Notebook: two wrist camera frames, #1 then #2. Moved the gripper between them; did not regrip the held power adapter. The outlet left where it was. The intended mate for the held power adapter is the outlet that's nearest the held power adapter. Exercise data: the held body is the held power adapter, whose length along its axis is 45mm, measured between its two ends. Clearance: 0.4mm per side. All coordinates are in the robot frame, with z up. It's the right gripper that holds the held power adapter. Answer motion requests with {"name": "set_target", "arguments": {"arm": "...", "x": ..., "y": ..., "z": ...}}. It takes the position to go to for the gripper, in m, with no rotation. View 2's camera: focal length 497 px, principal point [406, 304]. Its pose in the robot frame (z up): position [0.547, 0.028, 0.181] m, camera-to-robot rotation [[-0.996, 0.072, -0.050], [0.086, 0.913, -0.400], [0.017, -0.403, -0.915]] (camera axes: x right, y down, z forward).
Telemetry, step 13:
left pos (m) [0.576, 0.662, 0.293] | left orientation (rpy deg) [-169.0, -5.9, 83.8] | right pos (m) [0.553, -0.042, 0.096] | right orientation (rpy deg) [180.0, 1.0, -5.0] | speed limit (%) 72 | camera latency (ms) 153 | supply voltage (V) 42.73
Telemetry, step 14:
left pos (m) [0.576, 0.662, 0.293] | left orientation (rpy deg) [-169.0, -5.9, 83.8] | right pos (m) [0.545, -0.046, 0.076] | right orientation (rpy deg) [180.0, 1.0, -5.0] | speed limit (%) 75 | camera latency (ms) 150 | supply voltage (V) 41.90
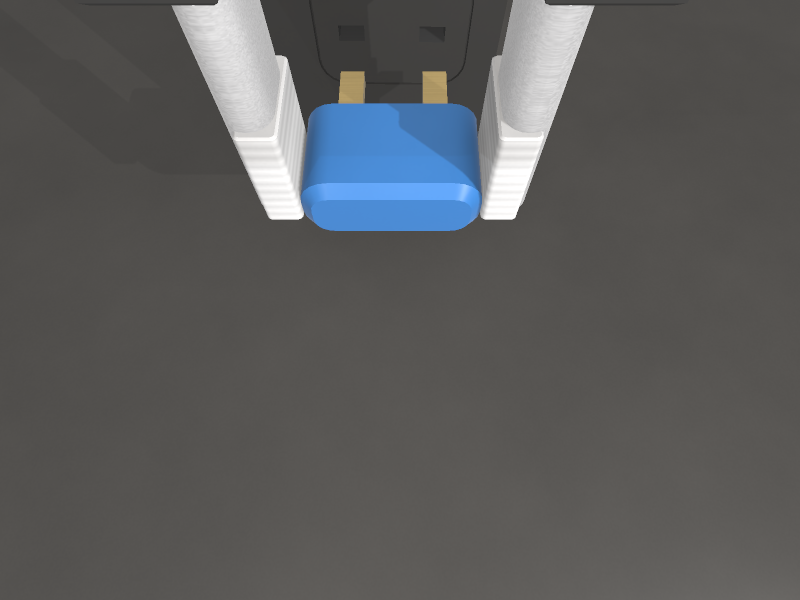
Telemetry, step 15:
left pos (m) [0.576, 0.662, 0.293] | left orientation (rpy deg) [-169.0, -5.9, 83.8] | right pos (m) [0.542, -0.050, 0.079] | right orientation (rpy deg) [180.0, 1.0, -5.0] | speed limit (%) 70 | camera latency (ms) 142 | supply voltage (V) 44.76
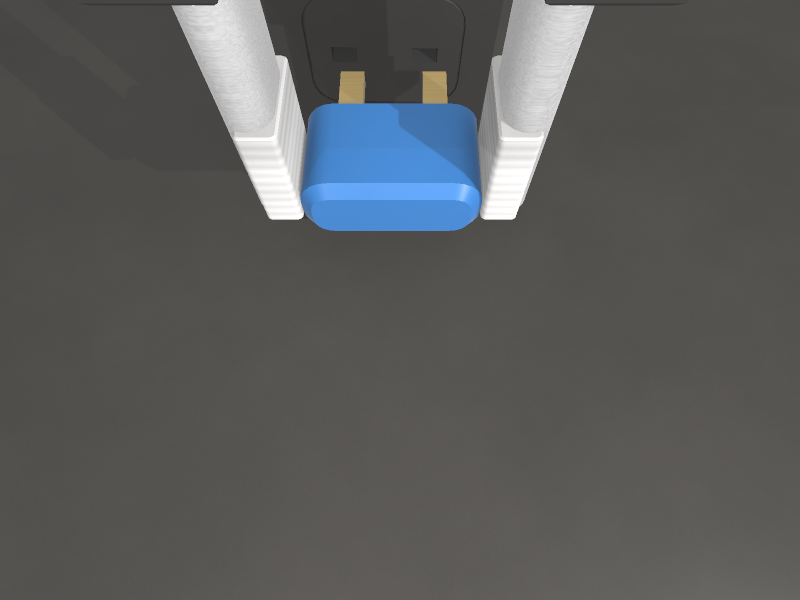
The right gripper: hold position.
{"name": "set_target", "arguments": {"arm": "right", "x": 0.542, "y": -0.050, "z": 0.079}}
